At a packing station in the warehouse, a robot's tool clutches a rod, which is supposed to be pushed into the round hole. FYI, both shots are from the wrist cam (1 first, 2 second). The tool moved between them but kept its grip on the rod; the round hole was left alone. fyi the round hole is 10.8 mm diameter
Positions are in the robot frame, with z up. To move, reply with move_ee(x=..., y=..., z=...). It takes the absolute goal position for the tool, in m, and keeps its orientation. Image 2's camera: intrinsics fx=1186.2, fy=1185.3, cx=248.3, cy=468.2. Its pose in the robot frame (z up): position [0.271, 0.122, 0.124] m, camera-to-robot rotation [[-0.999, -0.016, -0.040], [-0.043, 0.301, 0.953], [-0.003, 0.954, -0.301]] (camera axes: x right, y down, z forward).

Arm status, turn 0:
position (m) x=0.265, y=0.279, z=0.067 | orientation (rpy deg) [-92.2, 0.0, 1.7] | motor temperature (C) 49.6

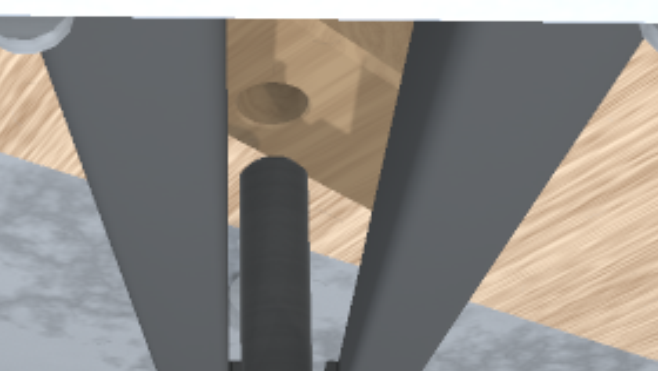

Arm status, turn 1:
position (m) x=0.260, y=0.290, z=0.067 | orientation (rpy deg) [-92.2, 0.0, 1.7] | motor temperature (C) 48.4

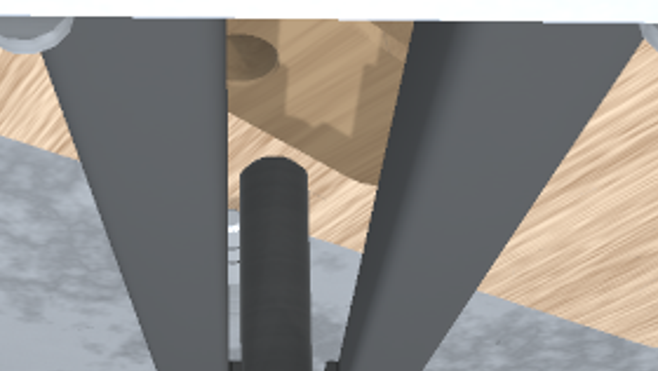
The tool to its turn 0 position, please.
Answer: move_ee(x=0.265, y=0.279, z=0.067)
